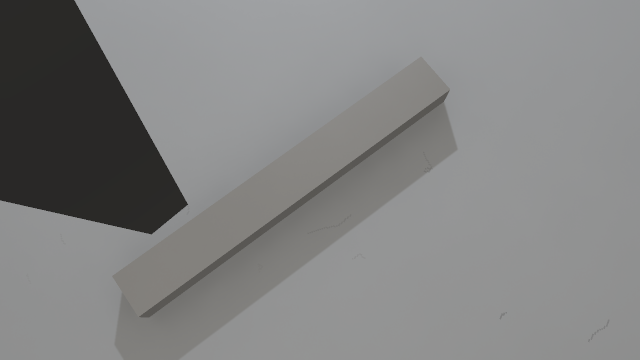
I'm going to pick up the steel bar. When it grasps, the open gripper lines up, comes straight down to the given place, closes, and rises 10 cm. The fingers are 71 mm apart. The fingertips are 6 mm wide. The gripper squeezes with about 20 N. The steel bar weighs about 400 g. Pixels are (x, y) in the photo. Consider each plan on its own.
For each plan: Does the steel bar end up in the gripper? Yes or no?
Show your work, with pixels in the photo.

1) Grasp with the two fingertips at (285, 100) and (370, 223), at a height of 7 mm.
Way in: clear.
The fingers overlap it by 7 mm from their tips.
Width at the pads: 21 mm
Once gripped, the pads press on it head-on.
Weight: about 400 g
Center of mass: (289, 182), 21 mm horizontally from the middle of where it's gripped
The pads can hold that.
Answer: Yes

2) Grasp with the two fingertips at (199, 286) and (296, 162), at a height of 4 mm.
Way in: a finger hits the steel bar at (296, 145).
Answer: No

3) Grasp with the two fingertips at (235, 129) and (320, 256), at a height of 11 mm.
Way in: clear.
The fingers overlap it by 3 mm from their tips.
Width at the pads: 21 mm
Once gripped, the pads press on it head-on.
Weight: about 400 g
Center of mass: (289, 182), 7 mm horizontally from the middle of where it's gripped
The pads can hold that.
Answer: Yes

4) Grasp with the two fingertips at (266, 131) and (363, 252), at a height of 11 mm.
Way in: clear.
The fingers overlap it by 4 mm from their tips.
Width at the pads: 21 mm
Once gripped, the pads press on it head-on.
Weight: about 400 g
Center of mass: (289, 182), 6 mm horizontally from the middle of where it's gripped
The pads can hold that.
Answer: Yes

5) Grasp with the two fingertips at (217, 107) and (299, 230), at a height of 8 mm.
Way in: clear.
The fingers overlap it by 6 mm from their tips.
Width at the pads: 21 mm
Once gripped, the pads press on it head-on.
Weight: about 400 g
Center of mass: (289, 182), 8 mm horizontally from the middle of where it's gripped
The pads can hold that.
Answer: Yes
